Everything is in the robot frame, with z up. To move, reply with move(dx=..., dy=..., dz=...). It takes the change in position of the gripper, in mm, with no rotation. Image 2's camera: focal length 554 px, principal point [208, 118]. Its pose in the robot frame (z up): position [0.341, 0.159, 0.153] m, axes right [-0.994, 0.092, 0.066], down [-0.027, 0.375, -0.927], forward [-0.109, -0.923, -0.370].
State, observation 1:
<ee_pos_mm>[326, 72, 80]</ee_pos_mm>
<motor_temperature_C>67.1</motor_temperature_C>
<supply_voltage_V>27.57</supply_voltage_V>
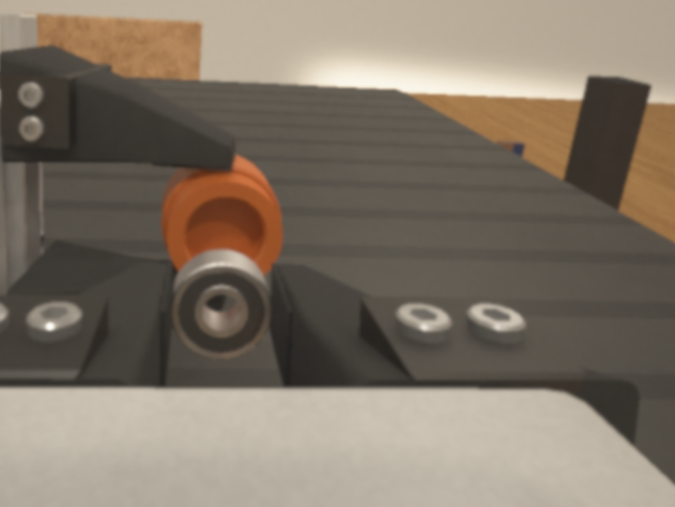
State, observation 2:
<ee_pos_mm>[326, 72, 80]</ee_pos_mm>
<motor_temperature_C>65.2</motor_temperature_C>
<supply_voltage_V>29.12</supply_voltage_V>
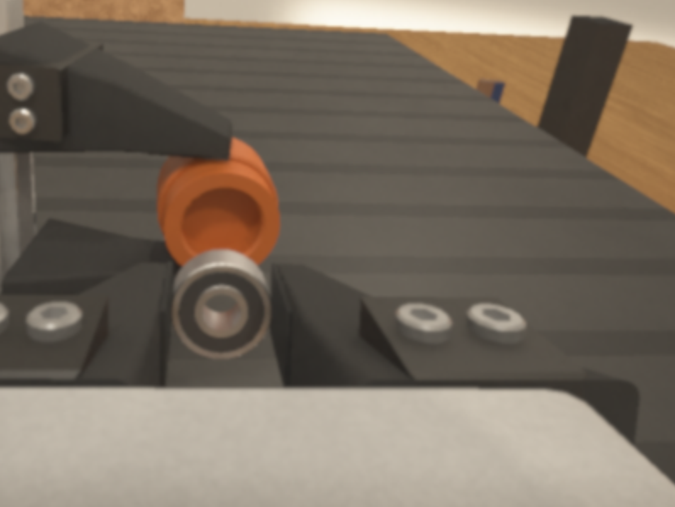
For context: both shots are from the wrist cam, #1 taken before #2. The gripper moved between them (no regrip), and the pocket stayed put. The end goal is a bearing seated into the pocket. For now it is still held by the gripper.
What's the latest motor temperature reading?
65.2 C
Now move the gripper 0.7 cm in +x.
move(dx=7, dy=0, dz=0)
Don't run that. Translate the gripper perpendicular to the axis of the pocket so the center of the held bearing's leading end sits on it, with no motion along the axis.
move(dx=-3, dy=0, dz=2)
